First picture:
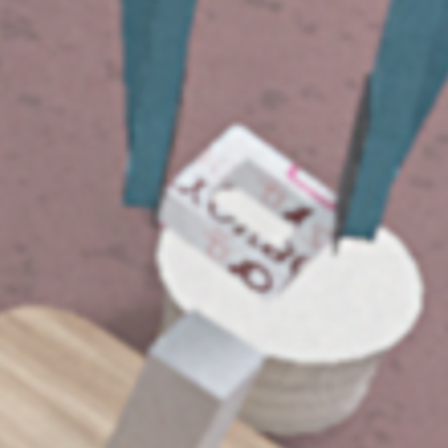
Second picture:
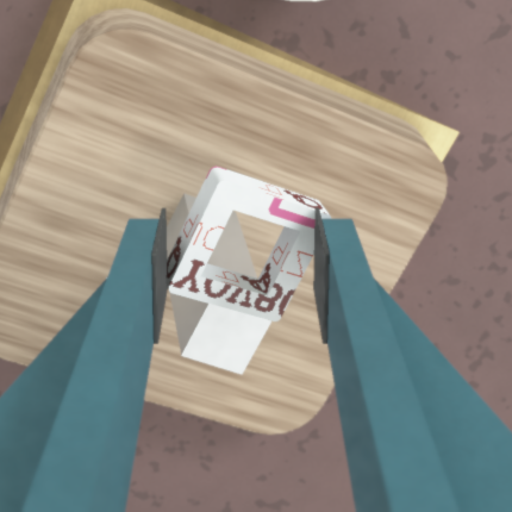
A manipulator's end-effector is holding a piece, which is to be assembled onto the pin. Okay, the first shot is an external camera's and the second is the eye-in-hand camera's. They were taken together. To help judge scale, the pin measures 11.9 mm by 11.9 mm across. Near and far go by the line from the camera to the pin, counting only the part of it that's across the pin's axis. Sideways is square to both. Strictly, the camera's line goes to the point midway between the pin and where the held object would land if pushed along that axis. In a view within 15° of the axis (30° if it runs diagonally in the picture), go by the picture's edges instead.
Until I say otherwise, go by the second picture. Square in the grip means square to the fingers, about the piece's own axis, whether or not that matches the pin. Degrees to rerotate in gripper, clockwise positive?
-25.7°

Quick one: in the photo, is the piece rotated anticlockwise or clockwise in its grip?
It's rotated clockwise in its grip.

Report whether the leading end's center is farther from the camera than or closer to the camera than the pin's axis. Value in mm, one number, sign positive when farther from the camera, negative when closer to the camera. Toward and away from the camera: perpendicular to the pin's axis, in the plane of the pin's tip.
-21.0

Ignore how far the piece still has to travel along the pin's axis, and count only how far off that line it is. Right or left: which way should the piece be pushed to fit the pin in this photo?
It should be pushed to the left.
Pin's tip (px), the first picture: (208, 352)
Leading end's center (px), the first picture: (243, 228)
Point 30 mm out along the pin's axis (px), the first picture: (283, 198)
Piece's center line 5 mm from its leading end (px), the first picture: (259, 204)
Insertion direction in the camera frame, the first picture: [-0.14, 0.63, 0.76]
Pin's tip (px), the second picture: (226, 338)
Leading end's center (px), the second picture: (241, 237)
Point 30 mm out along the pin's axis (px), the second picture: (255, 451)
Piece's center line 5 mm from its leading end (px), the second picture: (249, 251)
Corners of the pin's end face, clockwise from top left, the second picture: (210, 301), (271, 321), (241, 374), (181, 355)
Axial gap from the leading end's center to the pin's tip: 3.6 mm
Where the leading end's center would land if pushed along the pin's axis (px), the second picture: (237, 226)
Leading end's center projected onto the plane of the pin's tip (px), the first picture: (235, 246)
